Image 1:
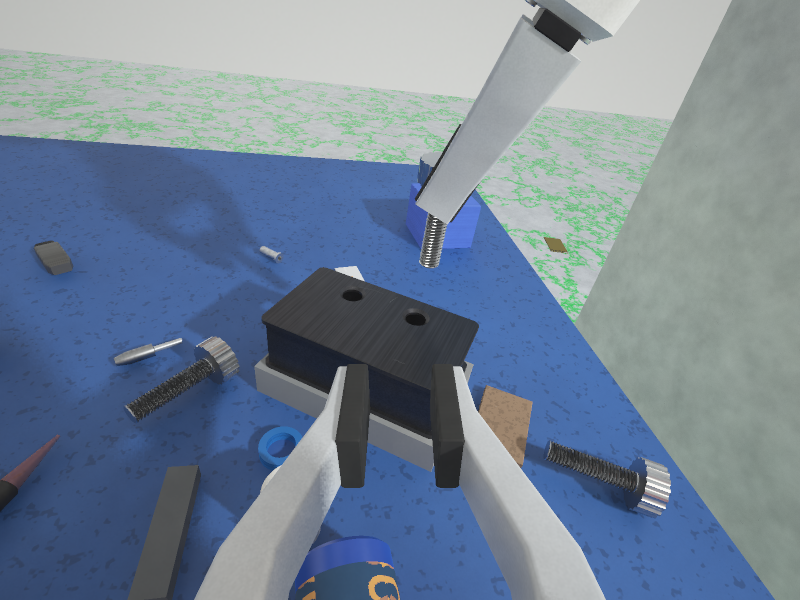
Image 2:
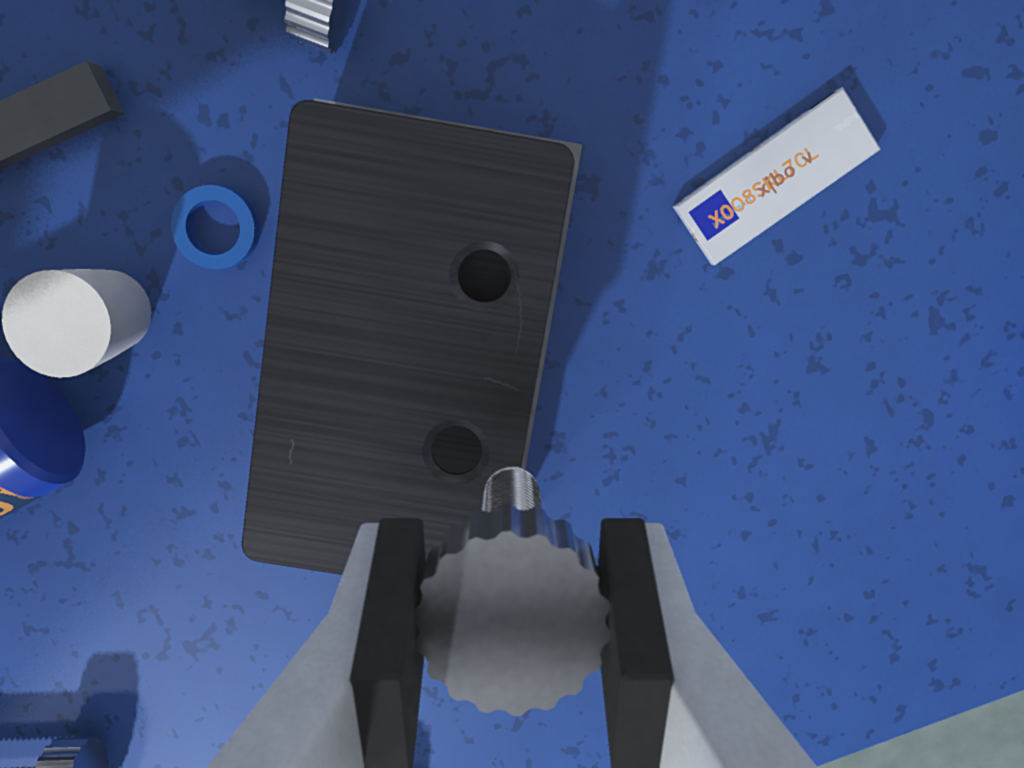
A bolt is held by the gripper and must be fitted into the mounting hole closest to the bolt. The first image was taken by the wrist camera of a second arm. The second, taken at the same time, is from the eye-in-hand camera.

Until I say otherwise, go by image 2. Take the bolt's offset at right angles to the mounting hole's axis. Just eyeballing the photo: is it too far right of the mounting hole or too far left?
It's too far right.
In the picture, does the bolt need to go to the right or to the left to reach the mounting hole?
It needs to go to the left.
